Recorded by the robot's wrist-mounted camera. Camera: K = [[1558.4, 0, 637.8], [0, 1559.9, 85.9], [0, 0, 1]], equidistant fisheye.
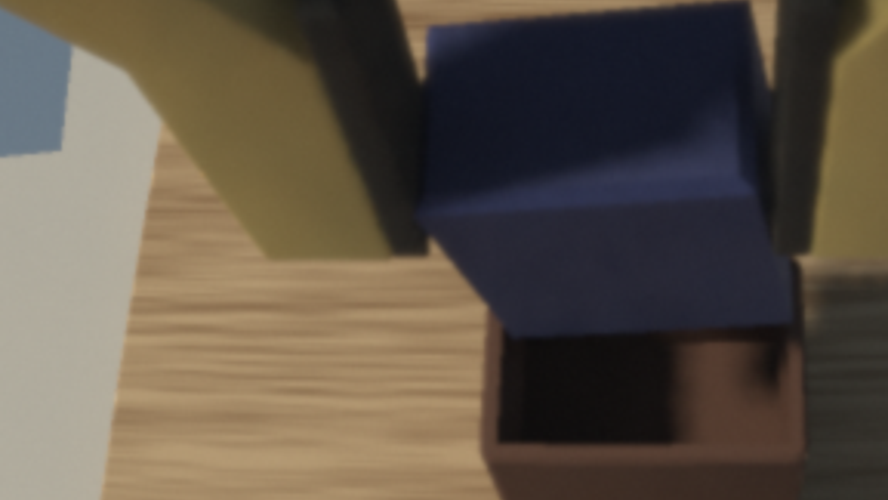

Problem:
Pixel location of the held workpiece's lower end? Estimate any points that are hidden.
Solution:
[652, 251]
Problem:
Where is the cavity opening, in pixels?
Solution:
[643, 355]
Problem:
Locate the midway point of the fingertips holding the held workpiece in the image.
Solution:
[601, 197]
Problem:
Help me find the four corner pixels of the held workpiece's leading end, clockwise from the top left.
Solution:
[532, 190], [774, 173], [779, 314], [528, 328]
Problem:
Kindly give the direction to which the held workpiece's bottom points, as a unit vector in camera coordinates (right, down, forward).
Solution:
[0.18, 0.45, 0.88]
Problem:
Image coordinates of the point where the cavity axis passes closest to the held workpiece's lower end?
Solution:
[641, 332]
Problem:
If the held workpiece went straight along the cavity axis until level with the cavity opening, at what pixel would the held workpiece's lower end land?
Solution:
[654, 277]
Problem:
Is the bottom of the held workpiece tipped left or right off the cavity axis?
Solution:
Right
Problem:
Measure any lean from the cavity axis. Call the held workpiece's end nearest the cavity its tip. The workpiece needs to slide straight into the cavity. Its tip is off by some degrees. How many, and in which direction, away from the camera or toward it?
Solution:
4.0 degrees, away from the camera.
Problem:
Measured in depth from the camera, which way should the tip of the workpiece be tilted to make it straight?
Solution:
Toward the camera
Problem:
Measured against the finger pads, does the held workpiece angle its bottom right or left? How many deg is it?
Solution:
7.7° right
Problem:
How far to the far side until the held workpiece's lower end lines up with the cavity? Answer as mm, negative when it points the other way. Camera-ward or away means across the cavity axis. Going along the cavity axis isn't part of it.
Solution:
-7
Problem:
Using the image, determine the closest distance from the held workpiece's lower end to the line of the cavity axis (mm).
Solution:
7
